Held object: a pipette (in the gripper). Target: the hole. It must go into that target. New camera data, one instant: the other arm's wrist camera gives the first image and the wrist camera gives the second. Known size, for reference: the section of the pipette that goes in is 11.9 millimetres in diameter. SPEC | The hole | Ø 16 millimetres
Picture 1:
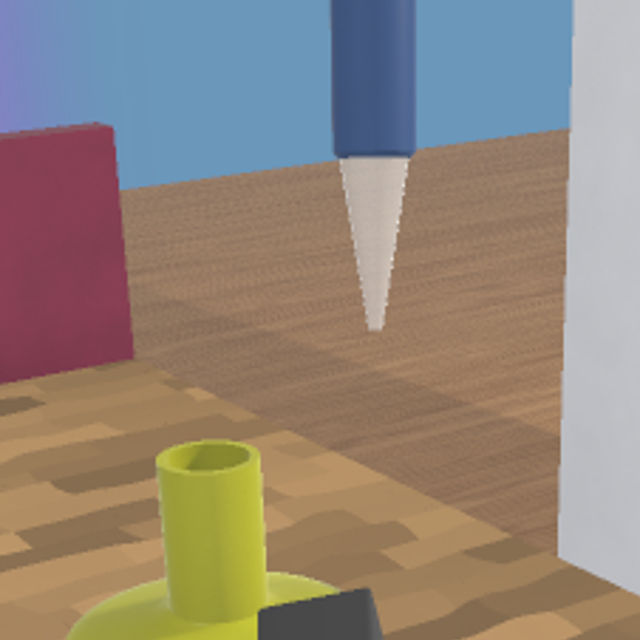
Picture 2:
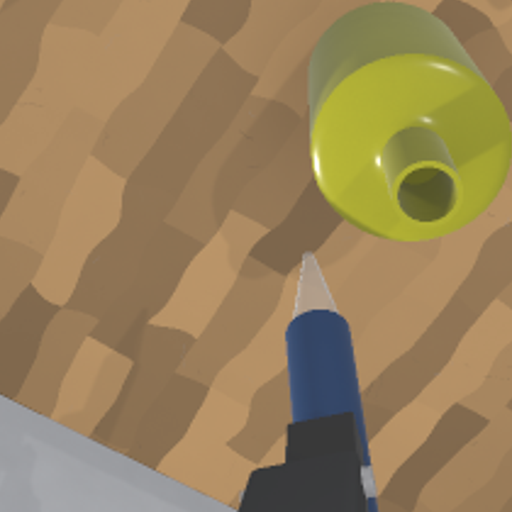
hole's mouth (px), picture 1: (208, 457)
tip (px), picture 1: (375, 329)
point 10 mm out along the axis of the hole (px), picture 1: (204, 405)
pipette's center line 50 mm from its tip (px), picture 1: (373, 28)
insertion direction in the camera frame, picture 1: [0.03, 0.89, 0.45]
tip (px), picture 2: (308, 255)
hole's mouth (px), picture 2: (427, 194)
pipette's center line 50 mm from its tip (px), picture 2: (325, 397)
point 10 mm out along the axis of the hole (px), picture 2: (432, 209)
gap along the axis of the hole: 24.9 mm
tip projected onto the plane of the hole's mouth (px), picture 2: (307, 216)
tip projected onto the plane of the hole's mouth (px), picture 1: (378, 463)
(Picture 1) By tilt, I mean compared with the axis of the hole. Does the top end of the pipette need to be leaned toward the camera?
Yes
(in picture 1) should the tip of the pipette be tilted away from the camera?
yes
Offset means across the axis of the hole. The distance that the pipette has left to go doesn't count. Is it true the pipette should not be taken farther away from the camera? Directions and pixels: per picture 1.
No
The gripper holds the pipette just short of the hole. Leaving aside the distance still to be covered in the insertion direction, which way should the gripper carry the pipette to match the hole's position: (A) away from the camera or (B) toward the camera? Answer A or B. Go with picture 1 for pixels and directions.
A
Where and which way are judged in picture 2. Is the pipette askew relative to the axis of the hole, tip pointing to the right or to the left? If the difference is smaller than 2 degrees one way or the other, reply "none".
none
